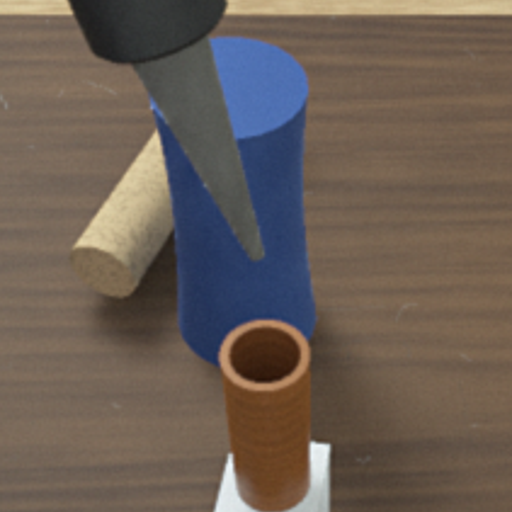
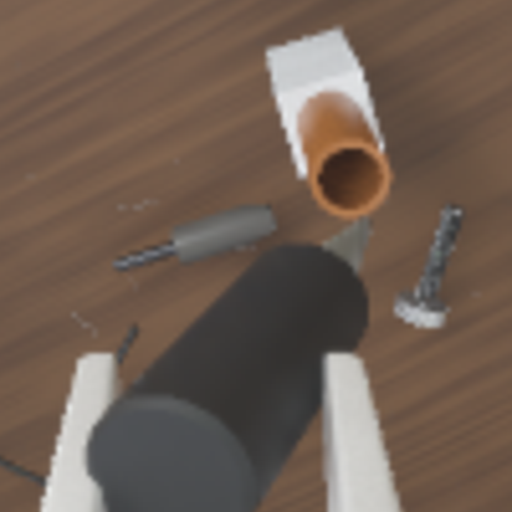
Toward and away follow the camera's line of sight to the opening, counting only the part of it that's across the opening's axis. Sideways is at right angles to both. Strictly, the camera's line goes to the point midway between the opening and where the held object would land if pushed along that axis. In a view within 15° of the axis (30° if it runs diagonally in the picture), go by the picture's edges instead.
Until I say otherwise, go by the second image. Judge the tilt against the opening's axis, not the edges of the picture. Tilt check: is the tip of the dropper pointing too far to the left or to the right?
right

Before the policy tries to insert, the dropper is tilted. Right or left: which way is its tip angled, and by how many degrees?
Right, 18 degrees

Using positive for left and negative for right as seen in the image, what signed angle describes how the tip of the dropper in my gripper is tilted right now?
-18°

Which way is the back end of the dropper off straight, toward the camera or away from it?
Toward the camera, by 8°.

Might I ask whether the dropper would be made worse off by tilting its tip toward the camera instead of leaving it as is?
No
